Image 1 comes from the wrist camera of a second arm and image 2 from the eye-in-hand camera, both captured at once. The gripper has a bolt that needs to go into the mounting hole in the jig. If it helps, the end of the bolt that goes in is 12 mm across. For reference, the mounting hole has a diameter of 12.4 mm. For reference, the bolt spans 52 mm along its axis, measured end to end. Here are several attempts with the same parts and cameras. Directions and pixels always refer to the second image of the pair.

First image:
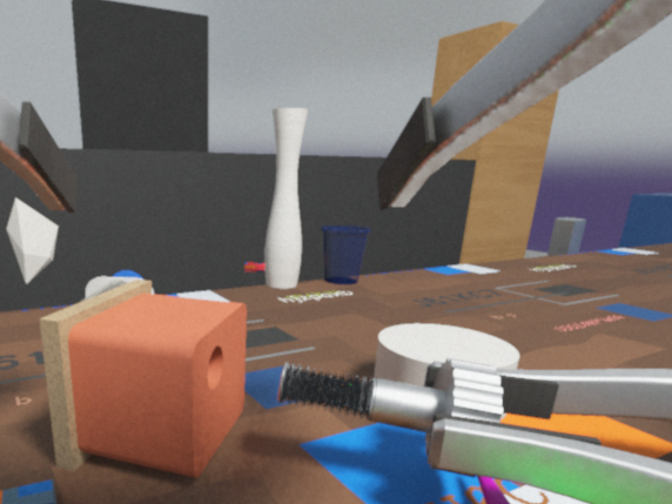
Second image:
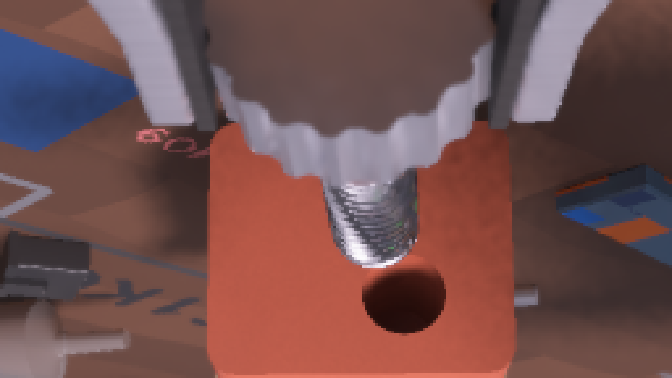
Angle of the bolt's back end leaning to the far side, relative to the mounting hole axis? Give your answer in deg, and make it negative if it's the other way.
4.0
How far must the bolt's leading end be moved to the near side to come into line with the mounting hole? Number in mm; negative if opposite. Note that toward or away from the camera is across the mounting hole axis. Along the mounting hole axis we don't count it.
3.0
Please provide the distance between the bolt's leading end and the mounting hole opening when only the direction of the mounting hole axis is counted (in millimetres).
18.2

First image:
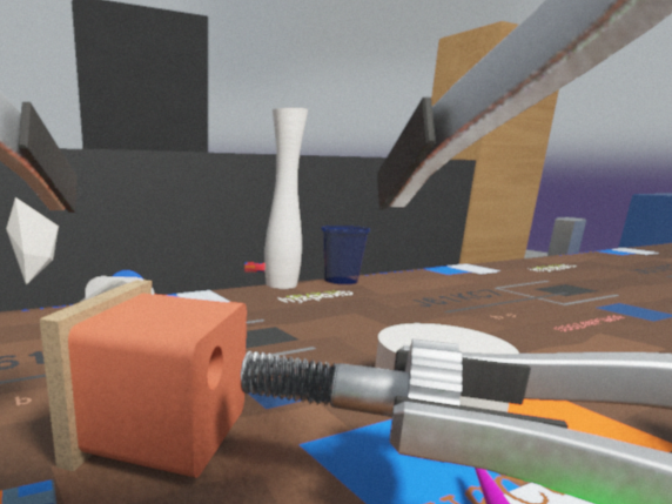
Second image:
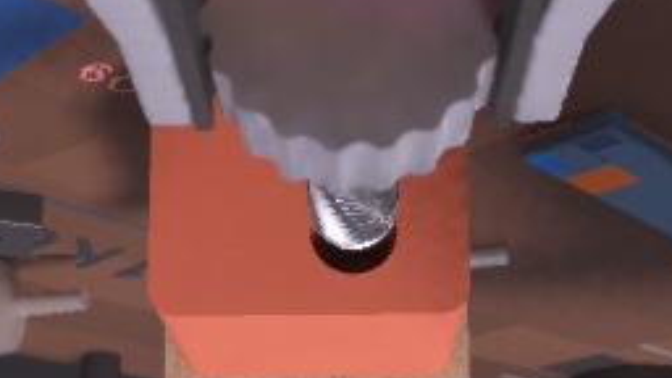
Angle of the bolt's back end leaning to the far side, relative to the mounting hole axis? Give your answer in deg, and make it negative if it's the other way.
0.0
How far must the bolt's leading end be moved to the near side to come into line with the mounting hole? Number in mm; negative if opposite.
0.0
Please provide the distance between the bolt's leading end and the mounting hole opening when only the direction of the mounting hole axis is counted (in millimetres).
8.9

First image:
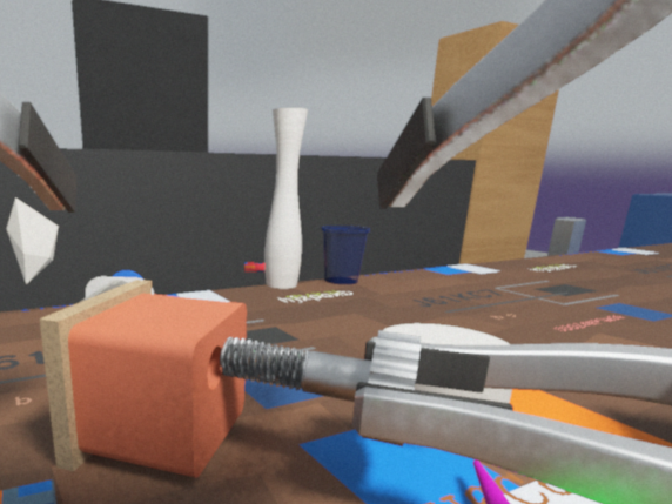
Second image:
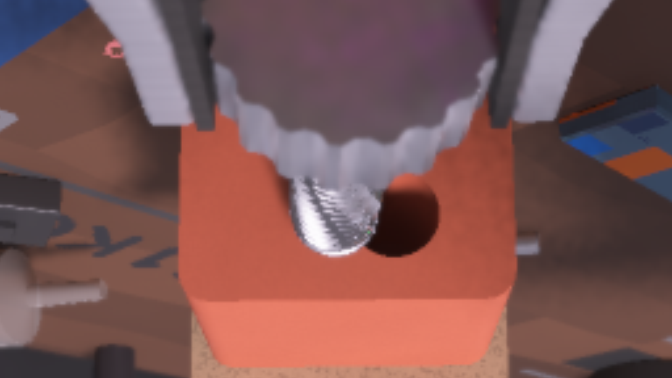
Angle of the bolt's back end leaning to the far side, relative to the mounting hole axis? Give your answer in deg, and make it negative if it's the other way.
1.6
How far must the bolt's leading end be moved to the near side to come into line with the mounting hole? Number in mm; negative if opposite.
-0.7
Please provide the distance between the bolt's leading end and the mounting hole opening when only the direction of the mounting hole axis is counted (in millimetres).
0.5

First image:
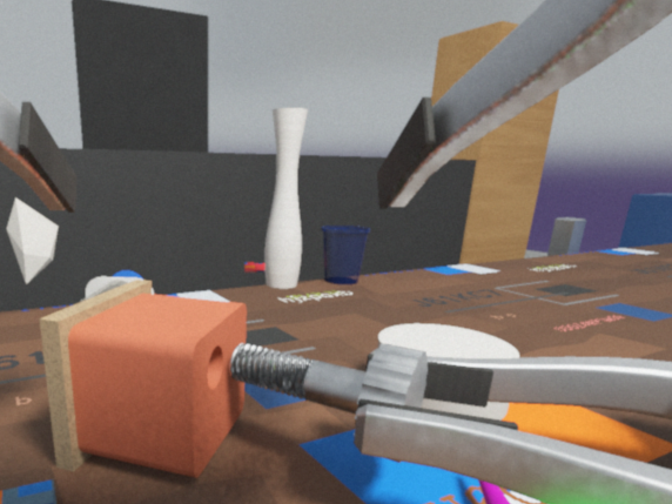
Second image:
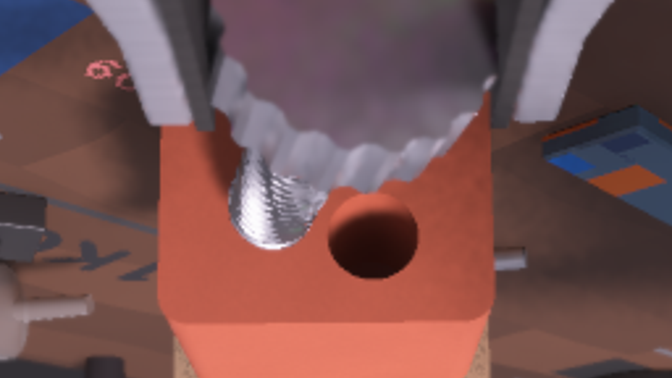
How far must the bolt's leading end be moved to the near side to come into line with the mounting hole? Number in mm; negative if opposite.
4.0
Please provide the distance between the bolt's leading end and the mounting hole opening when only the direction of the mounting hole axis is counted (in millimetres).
2.4

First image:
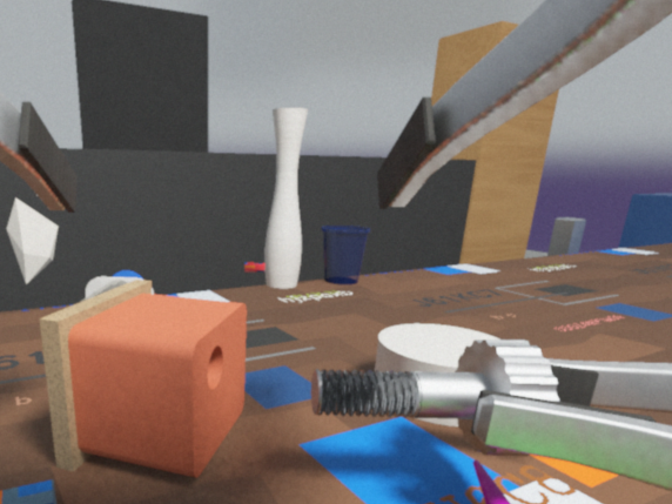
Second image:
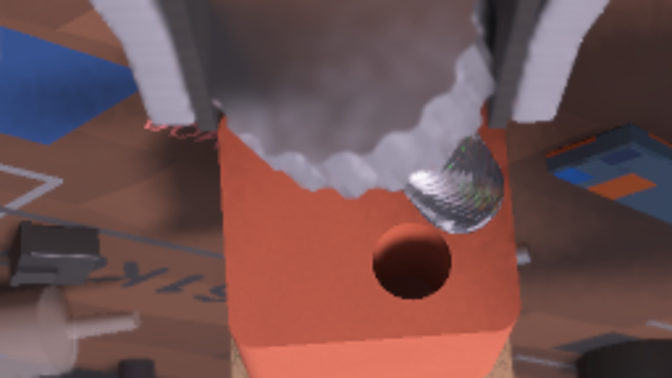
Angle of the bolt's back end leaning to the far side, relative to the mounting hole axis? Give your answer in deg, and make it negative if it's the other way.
-4.4
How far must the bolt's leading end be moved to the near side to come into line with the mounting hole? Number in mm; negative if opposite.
1.6
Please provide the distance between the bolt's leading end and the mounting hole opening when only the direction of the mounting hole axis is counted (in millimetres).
28.7
